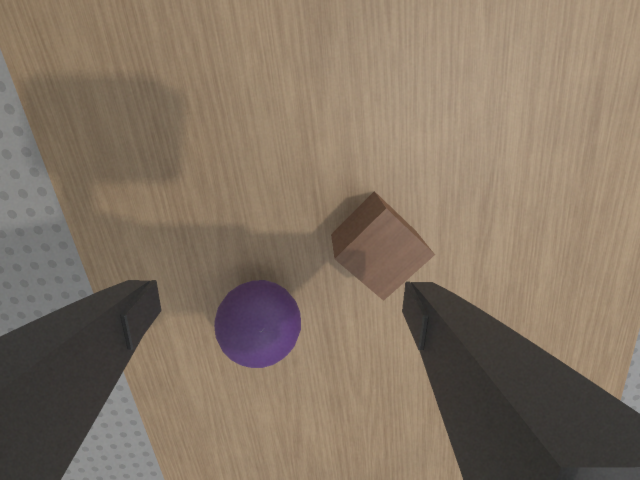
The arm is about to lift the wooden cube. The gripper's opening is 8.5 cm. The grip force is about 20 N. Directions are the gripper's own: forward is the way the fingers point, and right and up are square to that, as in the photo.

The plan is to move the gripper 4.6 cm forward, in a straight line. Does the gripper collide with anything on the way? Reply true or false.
true
